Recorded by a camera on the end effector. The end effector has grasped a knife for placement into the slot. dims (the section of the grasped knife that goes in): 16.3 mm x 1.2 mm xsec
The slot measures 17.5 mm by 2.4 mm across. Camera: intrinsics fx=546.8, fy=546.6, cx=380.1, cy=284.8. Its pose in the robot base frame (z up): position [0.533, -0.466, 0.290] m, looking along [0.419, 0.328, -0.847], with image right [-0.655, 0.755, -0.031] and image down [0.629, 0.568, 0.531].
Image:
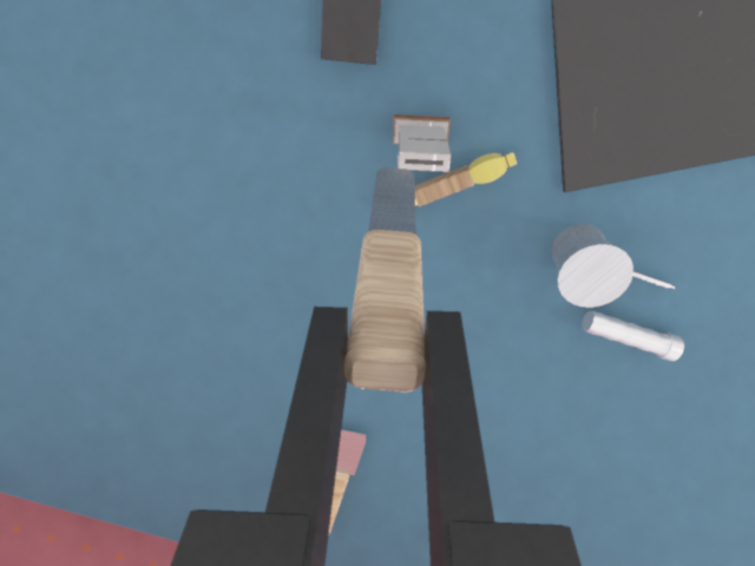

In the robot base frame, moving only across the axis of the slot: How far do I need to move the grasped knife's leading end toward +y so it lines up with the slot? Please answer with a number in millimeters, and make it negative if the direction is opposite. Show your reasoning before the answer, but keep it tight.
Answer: Move to the right ≈ 12.7 mm, along [-0.71, 0.71, 0.00]
Move further from the camera ≈ 0.2 mm, along [0.71, 0.71, 0.00]
y: 12.7 × 0.71 + 0.2 × 0.71 = 9.2 mm
Answer: 9.2
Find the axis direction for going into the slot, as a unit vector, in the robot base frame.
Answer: [0.00, 0.00, -1.00]
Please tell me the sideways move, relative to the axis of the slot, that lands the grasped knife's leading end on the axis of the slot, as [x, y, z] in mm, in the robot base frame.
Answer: [-8.8, 9.2, 0.0]
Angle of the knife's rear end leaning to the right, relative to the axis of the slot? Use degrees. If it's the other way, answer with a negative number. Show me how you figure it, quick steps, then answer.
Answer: Tip at (395, 168)
50 mm back along its center line: (393, 216)
If it were straight, that would be at (394, 217)
The difference has a component of 1.7 px to the left
At about 2.76 px/mm, that's 1.7 / 2.76 = 0.6 mm
Its rear end leans asin(0.6 / 50) = 1° that way, so its tip points to the right
Answer: -1
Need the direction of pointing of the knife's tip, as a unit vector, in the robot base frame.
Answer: [-0.01, 0.01, -1.00]
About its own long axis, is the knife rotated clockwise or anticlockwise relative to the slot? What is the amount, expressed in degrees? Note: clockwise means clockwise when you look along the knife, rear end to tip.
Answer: clockwise, 2°
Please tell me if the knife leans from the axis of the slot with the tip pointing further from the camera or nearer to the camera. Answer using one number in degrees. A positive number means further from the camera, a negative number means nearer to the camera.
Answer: 0
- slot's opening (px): (424, 162)
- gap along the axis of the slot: 6.8 mm
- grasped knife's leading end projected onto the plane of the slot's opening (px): (395, 163)
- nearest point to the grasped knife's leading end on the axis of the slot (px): (424, 167)
